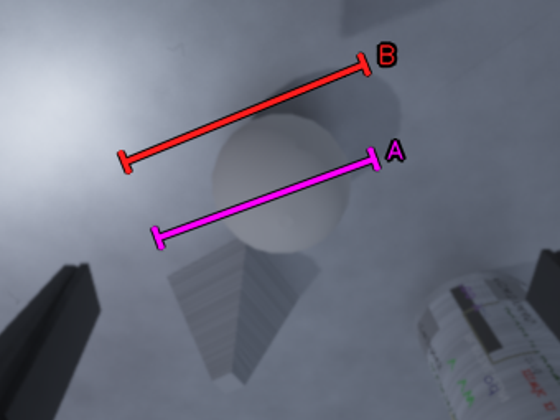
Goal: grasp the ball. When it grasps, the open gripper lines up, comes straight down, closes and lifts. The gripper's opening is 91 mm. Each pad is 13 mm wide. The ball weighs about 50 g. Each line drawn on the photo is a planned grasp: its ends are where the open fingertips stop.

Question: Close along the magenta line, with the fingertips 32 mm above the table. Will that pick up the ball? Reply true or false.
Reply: true
